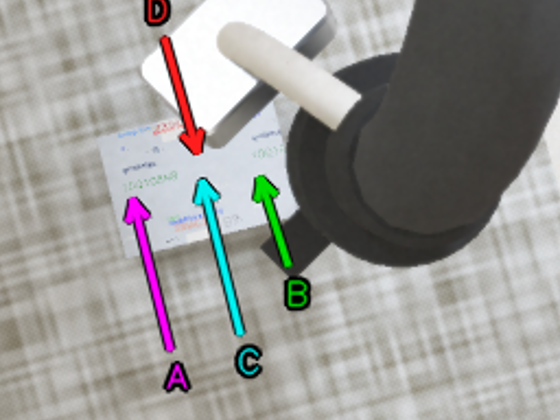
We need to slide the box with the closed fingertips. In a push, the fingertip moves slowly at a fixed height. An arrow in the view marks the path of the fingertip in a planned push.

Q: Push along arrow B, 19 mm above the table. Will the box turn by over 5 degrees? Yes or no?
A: Yes
